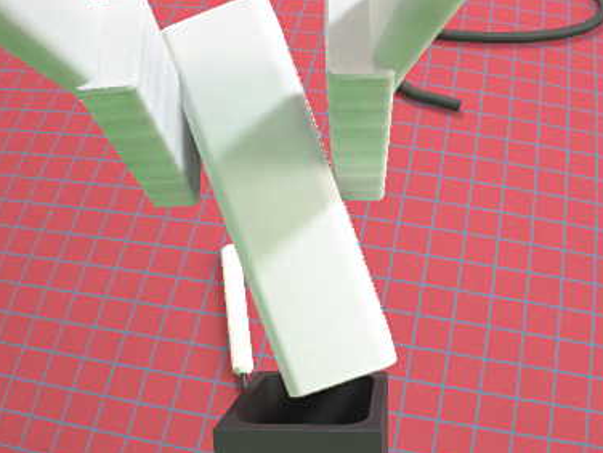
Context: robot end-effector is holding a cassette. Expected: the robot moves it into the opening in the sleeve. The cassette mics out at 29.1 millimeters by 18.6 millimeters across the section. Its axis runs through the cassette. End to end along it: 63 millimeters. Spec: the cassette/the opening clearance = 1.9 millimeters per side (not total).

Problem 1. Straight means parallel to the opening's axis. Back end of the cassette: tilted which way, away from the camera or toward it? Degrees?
Away from the camera, 2°

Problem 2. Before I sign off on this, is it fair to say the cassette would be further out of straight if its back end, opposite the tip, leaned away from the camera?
Yes

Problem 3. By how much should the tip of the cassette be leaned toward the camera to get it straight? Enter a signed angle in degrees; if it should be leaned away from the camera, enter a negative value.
-2°

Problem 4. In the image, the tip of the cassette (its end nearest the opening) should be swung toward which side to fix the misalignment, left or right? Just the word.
left

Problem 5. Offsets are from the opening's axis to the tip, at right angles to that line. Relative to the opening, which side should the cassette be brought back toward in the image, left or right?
Left

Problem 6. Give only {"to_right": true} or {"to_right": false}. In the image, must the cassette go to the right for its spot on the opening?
{"to_right": false}

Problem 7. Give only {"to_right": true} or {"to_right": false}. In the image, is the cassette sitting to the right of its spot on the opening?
{"to_right": true}
